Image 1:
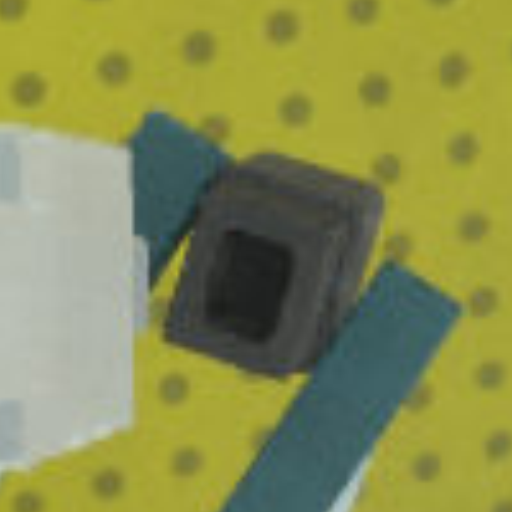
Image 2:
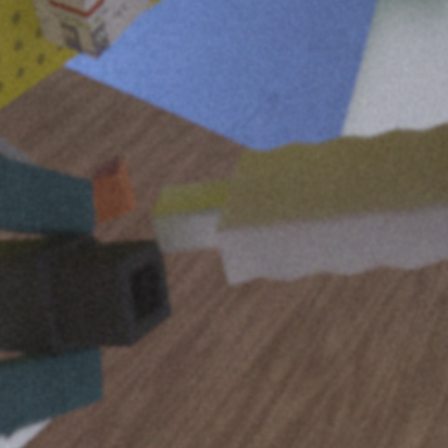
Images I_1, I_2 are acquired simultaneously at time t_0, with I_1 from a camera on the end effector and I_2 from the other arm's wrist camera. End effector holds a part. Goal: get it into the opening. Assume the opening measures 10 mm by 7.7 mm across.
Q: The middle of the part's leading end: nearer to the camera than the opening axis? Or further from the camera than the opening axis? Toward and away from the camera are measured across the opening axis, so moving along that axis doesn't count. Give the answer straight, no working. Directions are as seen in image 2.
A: Nearer
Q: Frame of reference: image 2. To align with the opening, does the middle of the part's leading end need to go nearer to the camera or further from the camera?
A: Further
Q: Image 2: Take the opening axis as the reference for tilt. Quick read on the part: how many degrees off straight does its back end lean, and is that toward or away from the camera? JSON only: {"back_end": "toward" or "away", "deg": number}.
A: {"back_end": "away", "deg": 6}
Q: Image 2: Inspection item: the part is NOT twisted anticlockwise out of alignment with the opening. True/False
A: False
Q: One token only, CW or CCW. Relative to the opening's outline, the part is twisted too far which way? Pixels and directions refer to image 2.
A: CCW
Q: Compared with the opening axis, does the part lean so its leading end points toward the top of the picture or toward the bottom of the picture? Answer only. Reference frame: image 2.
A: Down
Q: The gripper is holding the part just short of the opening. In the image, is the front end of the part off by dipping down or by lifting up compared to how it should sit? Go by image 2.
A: down
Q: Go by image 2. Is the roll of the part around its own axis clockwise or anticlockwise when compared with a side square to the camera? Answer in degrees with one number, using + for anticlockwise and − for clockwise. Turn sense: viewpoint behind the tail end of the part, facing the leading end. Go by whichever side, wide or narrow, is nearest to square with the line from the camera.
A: 28
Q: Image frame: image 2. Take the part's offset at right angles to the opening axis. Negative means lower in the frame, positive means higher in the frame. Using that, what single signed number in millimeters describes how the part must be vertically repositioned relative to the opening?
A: -10.3 mm
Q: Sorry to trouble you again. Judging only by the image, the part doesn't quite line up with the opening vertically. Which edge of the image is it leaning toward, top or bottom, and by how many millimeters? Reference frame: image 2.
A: Top, 10.3 mm
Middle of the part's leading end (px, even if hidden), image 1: (114, 284)
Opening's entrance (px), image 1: (245, 286)
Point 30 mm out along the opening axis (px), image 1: (180, 337)
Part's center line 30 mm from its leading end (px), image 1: (26, 293)
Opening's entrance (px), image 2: (147, 291)
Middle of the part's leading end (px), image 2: (163, 220)
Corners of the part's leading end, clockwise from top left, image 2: (164, 185), (175, 224), (161, 255), (149, 215)
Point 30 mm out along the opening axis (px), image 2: (343, 285)
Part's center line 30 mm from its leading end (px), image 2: (376, 195)
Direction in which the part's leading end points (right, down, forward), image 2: [-0.90, 0.10, 0.42]
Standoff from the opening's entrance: 5.7 mm
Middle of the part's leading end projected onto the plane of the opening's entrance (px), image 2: (128, 222)
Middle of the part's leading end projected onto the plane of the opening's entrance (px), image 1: (128, 276)
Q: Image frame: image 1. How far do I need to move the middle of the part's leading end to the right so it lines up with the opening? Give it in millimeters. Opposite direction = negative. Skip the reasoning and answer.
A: 11.5
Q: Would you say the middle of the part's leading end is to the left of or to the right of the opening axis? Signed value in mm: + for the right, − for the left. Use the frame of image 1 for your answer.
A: -11.5
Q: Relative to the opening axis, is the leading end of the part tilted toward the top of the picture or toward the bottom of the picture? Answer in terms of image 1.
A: Down
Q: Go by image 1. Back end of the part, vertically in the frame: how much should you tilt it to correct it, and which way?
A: 6°, down
